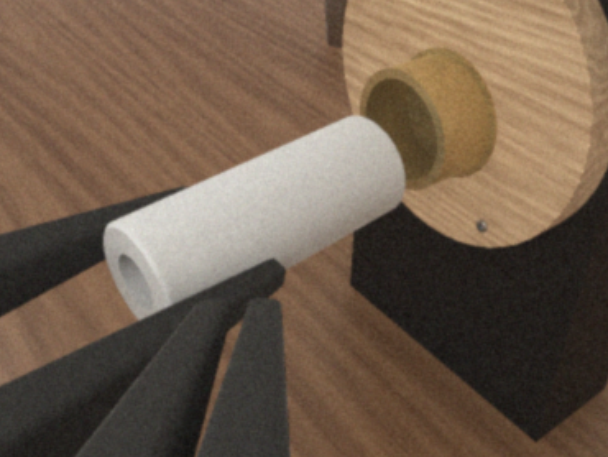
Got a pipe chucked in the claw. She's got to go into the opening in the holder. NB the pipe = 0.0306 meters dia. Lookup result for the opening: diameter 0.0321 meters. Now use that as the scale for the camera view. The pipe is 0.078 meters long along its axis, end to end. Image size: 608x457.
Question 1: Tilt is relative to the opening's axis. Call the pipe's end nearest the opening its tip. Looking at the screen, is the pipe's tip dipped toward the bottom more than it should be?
No

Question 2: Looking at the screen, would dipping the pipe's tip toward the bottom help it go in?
Yes

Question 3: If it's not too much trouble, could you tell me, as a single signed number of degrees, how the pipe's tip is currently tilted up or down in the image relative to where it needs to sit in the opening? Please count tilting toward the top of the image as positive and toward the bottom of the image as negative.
+4.5°

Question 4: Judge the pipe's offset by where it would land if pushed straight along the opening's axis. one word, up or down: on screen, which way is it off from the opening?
down

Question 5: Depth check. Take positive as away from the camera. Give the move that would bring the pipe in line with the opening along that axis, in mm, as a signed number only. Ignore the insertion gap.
-4.3

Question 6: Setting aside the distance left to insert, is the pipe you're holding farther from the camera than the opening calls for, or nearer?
Farther

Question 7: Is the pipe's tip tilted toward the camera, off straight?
No.

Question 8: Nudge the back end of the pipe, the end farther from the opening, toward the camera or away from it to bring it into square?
Away from it

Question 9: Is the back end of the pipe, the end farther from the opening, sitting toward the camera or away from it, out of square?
Toward the camera
